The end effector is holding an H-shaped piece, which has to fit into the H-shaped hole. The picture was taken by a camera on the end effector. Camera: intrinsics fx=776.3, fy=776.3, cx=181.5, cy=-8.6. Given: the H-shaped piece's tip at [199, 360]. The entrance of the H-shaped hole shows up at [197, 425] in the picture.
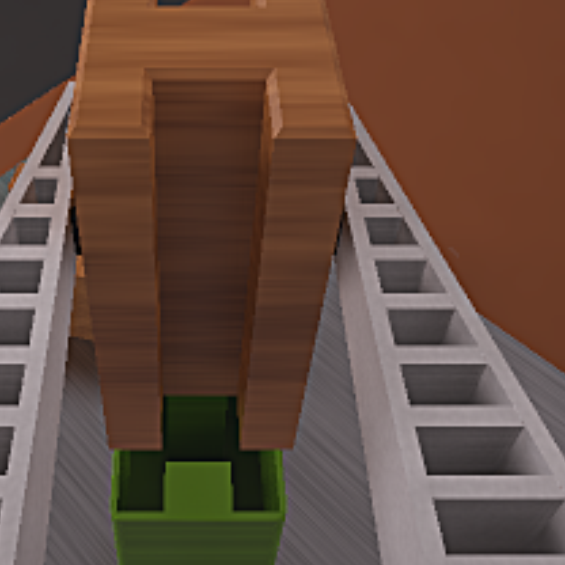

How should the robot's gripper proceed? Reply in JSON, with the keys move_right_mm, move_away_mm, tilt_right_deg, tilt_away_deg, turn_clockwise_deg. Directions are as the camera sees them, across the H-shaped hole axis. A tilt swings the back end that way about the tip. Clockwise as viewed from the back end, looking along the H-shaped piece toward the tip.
{"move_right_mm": 0.0, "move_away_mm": 0.1, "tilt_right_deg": 0, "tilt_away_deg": 0, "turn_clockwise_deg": 0}

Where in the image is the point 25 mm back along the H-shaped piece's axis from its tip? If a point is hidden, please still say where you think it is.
[200, 296]

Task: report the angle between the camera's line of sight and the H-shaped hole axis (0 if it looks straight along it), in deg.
23°

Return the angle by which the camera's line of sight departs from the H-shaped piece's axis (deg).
27°

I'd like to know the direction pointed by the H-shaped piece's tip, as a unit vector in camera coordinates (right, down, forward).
[0.00, 0.79, 0.61]

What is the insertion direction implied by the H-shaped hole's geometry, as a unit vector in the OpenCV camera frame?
[0.00, 0.79, 0.61]

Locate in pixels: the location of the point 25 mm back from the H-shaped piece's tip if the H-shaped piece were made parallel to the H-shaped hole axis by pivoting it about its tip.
[200, 296]

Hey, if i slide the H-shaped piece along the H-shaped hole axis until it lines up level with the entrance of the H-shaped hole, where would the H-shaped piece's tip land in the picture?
[197, 426]

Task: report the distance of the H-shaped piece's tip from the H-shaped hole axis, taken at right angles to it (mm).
0.1 mm

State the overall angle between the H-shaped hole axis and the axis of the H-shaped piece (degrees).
0°
